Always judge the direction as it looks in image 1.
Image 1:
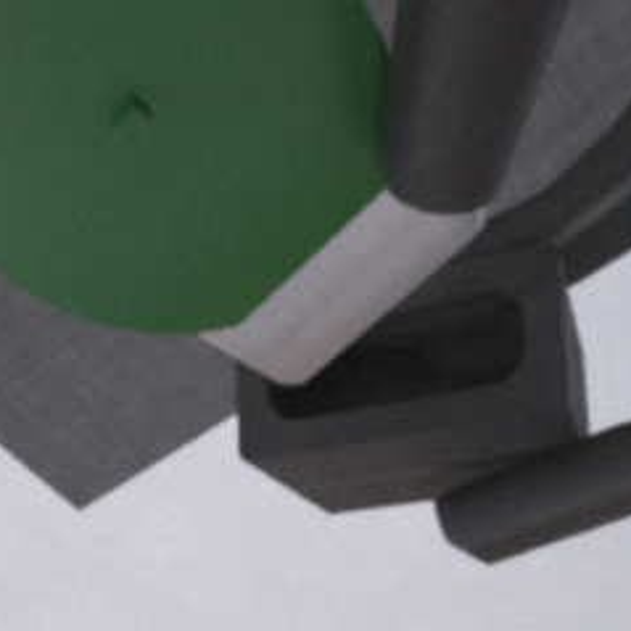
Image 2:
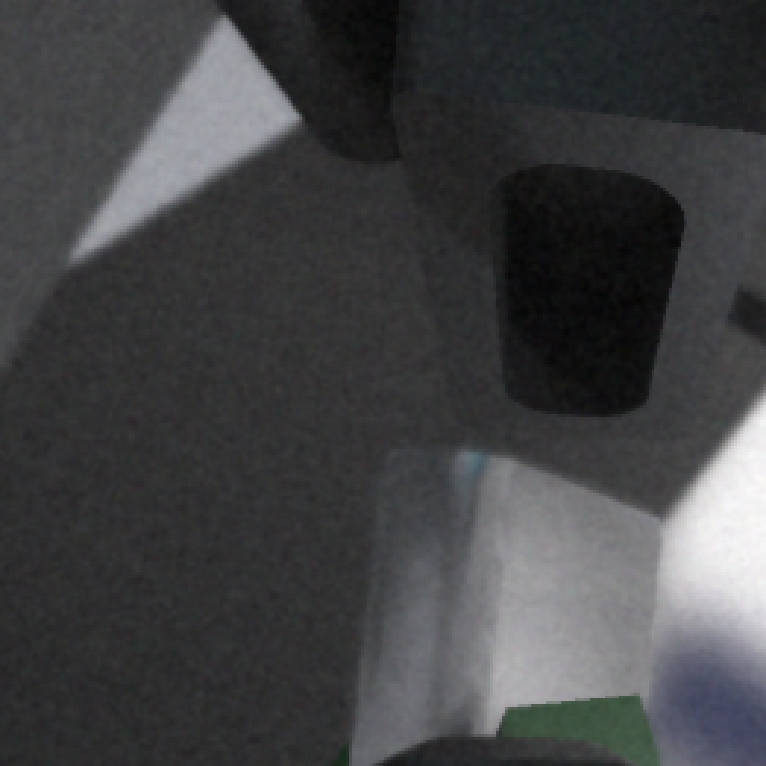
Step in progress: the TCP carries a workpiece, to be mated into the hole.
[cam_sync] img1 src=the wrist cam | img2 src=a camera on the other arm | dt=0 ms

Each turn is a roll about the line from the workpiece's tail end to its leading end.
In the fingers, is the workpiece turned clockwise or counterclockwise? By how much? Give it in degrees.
Counterclockwise, 25°
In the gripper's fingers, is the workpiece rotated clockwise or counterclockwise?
Counterclockwise
